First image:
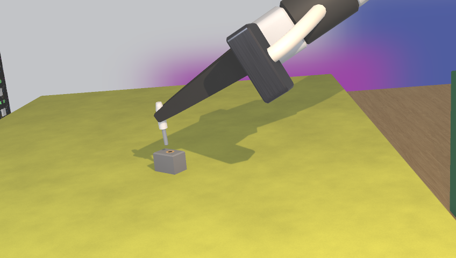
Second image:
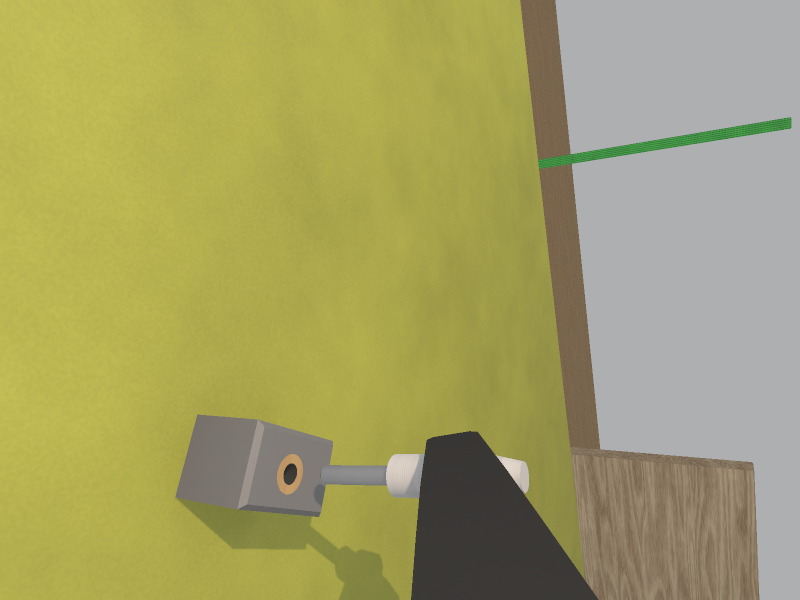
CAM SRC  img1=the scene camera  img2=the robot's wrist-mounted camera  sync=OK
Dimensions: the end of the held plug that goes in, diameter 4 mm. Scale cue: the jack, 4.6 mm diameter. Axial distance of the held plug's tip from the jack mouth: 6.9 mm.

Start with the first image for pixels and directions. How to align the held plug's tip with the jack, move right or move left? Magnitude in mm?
right, 2.8 mm

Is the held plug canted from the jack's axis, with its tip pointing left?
no

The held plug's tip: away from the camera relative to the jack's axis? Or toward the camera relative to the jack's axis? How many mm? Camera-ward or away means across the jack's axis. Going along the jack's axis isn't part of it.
away, 1.5 mm

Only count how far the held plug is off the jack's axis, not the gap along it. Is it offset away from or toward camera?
Away

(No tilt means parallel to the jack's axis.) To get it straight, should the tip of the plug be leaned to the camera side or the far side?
Lean it 4.0° to the camera side.

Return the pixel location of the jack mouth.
(170, 151)

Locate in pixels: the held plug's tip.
(166, 144)

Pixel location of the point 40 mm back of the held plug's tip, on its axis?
(159, 106)

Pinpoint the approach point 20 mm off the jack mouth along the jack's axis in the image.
(167, 132)

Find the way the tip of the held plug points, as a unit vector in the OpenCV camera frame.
[0.14, 0.94, 0.32]

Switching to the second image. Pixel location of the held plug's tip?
(324, 474)

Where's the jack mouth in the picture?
(290, 474)

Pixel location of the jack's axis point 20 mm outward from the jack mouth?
(366, 484)

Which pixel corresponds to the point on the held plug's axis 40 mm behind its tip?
(500, 476)

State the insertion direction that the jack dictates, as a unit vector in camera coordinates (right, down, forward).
[-0.87, 0.04, 0.49]

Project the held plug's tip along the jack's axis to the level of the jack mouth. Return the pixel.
(299, 471)

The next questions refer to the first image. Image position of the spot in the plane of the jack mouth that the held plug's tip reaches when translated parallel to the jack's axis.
(167, 151)
